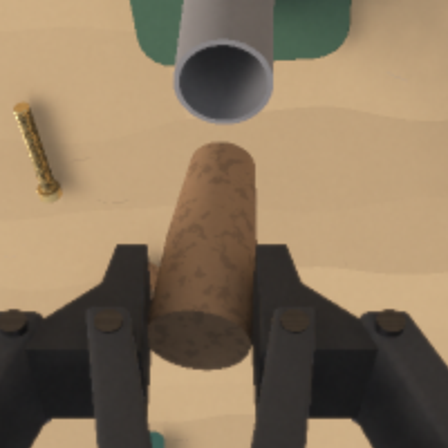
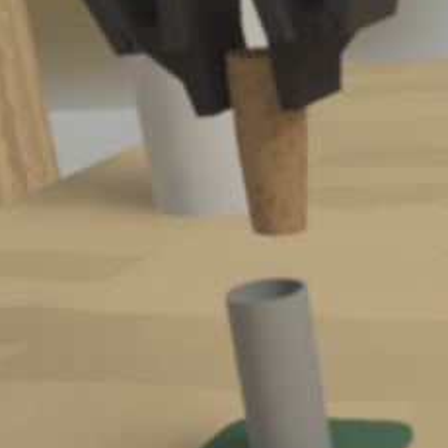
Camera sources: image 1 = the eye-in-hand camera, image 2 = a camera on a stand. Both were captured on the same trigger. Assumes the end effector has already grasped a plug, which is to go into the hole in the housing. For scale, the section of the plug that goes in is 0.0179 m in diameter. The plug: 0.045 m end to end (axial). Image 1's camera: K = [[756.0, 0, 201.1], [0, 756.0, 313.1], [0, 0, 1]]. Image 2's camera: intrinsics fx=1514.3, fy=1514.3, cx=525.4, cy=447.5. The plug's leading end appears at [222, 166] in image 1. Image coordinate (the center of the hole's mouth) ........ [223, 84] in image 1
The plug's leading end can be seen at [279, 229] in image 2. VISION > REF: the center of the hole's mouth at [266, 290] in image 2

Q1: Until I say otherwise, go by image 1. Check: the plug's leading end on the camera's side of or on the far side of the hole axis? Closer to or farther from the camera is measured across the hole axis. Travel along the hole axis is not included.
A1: far side
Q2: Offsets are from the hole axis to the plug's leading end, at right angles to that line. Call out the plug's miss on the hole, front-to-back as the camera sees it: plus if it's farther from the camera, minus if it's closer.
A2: +11.4 mm
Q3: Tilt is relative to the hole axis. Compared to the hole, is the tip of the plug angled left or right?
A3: Right.
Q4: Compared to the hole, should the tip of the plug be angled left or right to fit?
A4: Left.
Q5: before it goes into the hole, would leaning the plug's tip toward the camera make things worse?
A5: yes
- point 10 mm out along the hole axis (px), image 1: [221, 114]
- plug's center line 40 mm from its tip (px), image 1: [200, 320]
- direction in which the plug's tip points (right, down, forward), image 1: [0.12, -0.81, 0.58]
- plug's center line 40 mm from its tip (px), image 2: [266, 71]
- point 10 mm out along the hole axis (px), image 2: [260, 252]
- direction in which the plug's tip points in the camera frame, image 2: [0.02, 0.92, 0.40]
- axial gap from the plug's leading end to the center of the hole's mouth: 12.7 mm
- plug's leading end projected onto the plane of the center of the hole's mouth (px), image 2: [287, 276]
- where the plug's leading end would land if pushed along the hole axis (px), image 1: [225, 127]
